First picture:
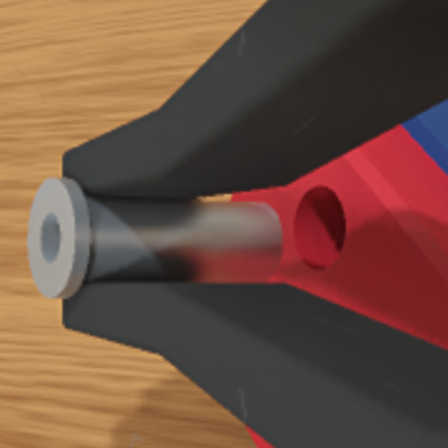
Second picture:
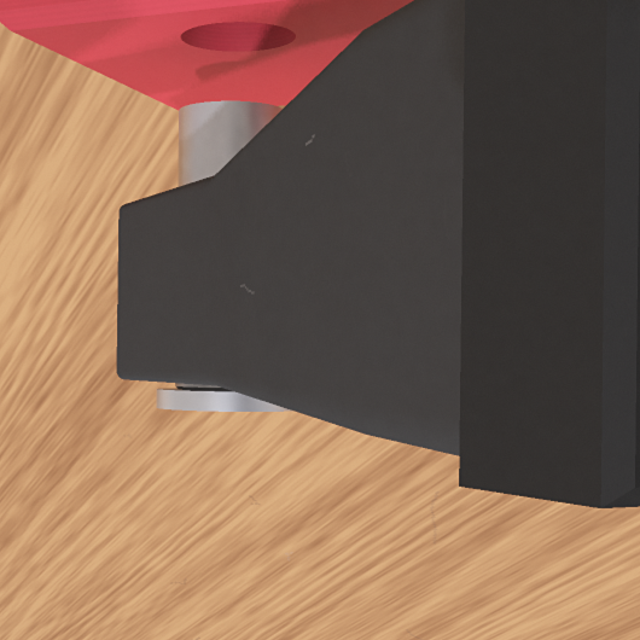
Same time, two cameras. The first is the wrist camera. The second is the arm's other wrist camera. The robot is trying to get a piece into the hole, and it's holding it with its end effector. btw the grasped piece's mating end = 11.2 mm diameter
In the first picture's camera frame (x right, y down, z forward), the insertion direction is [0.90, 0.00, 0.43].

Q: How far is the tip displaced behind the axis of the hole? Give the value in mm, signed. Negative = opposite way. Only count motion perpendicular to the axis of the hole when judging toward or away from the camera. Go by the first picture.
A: 5.0
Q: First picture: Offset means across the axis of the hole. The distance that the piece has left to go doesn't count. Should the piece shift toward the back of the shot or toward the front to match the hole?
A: Toward the front
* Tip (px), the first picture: [259, 242]
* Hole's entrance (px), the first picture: [318, 227]
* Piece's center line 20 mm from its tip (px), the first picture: [133, 239]
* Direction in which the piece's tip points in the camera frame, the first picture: [0.91, 0.00, 0.42]
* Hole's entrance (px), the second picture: [238, 37]
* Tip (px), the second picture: [231, 111]
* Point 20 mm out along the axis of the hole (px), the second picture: [236, 232]
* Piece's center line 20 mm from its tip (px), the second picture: [228, 298]
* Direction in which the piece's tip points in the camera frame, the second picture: [0.01, -1.00, 0.01]
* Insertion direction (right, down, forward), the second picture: [0.01, -1.00, 0.02]
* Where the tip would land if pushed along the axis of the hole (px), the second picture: [232, 50]
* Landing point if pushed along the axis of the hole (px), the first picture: [296, 243]
